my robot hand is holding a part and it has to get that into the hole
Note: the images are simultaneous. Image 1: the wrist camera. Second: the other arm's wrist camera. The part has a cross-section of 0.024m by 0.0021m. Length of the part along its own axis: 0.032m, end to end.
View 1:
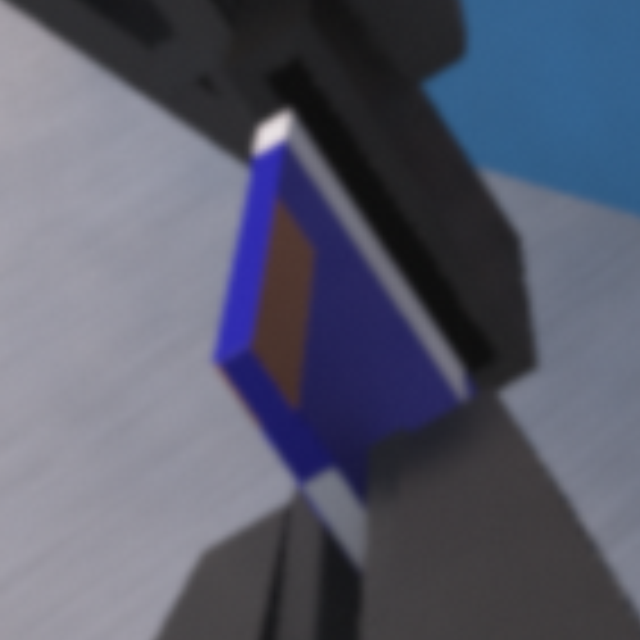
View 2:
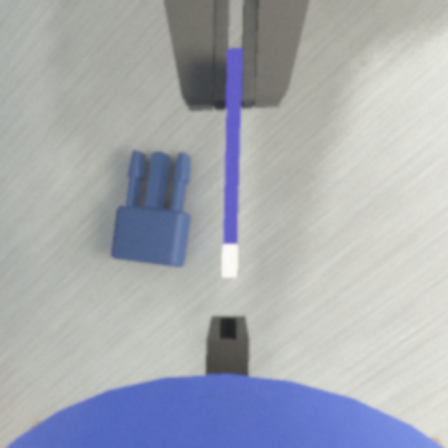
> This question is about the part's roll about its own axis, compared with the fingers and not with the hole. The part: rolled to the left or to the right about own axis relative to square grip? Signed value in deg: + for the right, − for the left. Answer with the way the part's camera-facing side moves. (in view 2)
0
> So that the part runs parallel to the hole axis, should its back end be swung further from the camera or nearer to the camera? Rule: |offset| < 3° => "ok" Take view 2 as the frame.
ok
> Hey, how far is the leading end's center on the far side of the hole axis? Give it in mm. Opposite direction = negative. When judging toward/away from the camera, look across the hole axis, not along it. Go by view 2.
0.0
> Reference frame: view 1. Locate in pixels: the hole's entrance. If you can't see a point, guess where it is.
(384, 221)
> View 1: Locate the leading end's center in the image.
(382, 279)
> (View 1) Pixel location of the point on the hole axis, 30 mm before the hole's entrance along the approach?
(377, 441)
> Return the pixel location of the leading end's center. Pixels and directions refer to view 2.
(229, 271)
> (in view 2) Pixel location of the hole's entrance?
(228, 327)
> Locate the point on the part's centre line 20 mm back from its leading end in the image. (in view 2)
(232, 147)
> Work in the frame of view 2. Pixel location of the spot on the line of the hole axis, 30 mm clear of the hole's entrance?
(232, 142)
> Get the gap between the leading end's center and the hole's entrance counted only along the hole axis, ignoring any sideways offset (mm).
9.3
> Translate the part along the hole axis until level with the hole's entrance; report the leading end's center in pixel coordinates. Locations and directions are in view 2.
(228, 327)
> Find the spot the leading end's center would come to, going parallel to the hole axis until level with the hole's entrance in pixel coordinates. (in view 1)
(384, 221)
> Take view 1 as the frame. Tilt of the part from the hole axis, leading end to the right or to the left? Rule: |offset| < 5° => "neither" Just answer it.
neither
